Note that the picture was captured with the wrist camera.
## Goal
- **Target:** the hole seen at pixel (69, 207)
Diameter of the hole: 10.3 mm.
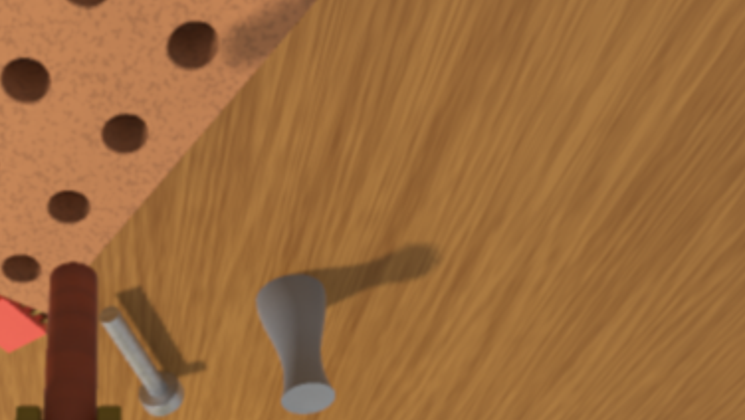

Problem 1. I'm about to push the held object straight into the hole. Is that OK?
No. Move the held object 1.4 mm left and 19.9 mm farther from the camera. Then guide it straight in.
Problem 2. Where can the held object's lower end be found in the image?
[73, 279]
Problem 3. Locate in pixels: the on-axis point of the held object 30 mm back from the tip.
[70, 408]
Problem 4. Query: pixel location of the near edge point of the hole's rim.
[69, 191]
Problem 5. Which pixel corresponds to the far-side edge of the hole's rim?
[68, 224]
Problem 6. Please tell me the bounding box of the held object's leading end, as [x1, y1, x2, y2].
[49, 261, 98, 295]
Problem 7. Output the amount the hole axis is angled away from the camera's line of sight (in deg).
41°
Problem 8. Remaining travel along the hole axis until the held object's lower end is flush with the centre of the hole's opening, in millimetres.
42.4 mm
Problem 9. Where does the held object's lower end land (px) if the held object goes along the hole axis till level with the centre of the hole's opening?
[77, 138]
